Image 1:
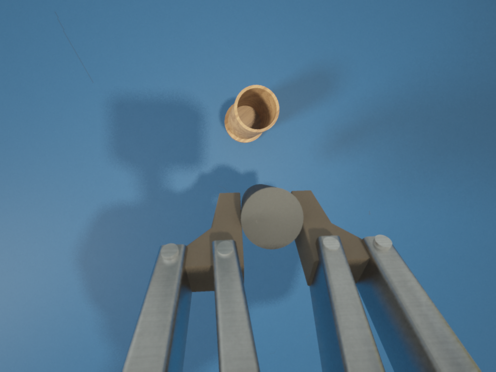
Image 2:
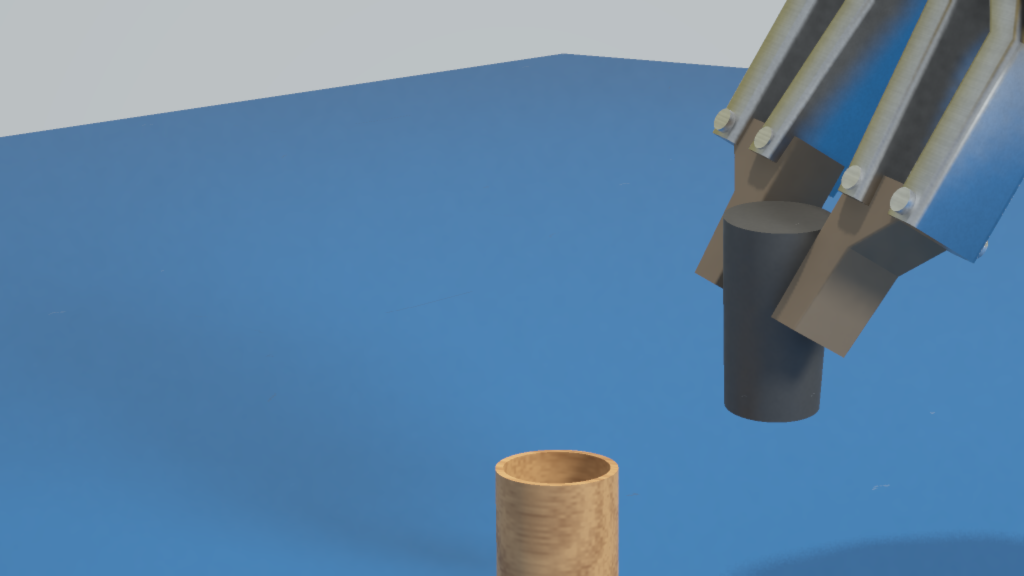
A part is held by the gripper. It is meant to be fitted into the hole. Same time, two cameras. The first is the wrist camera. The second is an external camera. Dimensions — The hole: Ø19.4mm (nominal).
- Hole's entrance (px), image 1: x=257, y=108
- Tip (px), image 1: x=260, y=202
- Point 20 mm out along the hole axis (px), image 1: x=267, y=97
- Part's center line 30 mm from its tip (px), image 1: x=269, y=214
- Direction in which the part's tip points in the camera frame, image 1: [-0.05, -0.08, 1.00]
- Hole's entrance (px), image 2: x=556, y=467
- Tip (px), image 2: x=771, y=404
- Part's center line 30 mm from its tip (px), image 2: x=777, y=251
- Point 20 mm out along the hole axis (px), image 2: x=556, y=359
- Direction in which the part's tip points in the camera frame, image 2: [0.00, 0.95, 0.33]
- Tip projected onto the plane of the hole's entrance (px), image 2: x=771, y=436
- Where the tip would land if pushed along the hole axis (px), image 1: x=257, y=200
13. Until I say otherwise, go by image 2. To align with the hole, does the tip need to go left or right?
Left
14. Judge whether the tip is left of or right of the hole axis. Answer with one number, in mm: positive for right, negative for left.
39.2
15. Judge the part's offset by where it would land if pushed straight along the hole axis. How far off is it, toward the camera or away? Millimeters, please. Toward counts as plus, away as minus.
-21.2 mm
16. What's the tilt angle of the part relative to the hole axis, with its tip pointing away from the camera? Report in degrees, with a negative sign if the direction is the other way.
7
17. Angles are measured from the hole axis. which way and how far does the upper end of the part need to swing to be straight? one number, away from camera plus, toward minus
+7°
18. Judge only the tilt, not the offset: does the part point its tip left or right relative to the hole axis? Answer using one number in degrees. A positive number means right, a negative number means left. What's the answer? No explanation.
-1
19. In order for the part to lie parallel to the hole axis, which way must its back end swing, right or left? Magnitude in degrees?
Left, 1 deg
